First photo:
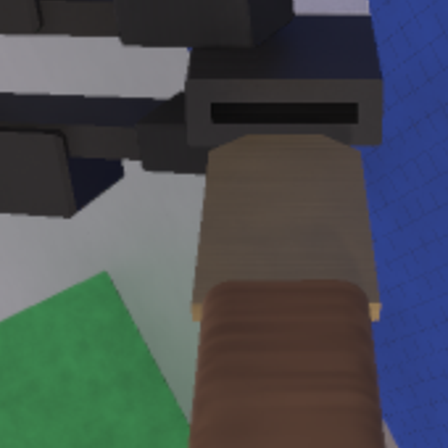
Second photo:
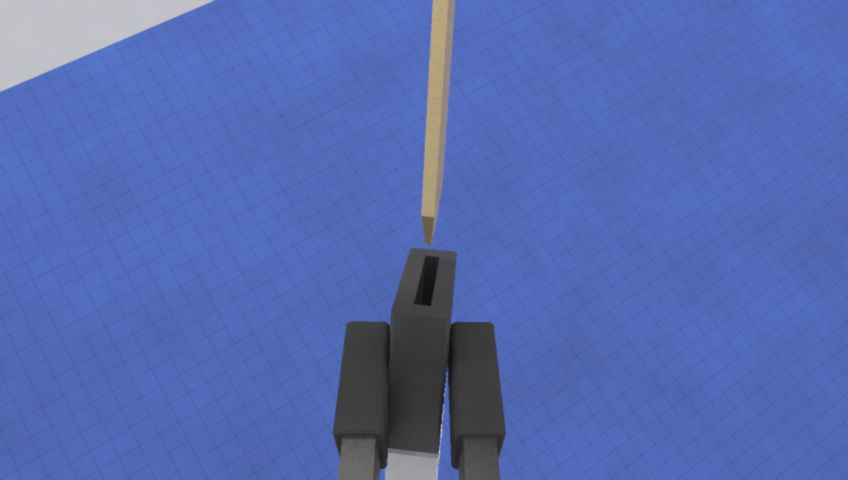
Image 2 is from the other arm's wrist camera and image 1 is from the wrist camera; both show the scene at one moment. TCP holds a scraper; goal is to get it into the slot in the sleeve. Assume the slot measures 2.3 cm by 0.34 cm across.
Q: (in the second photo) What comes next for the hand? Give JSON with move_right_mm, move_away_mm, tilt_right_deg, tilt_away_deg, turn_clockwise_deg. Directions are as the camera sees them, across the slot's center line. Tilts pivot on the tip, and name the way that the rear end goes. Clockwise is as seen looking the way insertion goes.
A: {"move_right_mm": 0.0, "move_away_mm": 0.0, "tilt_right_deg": 0, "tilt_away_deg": 0, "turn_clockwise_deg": 0}
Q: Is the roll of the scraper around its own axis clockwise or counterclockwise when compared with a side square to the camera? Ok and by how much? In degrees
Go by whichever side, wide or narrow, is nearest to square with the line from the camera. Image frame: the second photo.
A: 4° clockwise
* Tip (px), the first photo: [284, 137]
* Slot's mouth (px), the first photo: [284, 113]
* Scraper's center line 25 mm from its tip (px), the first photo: [285, 208]
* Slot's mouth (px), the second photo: [427, 278]
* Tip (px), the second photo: [430, 234]
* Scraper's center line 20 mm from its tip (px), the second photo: [436, 138]
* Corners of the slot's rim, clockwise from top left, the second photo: [425, 255], [439, 256], [431, 306], [413, 304]
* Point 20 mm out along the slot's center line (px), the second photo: [433, 188]
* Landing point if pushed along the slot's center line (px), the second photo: [427, 278]
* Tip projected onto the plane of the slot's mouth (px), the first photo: [284, 113]
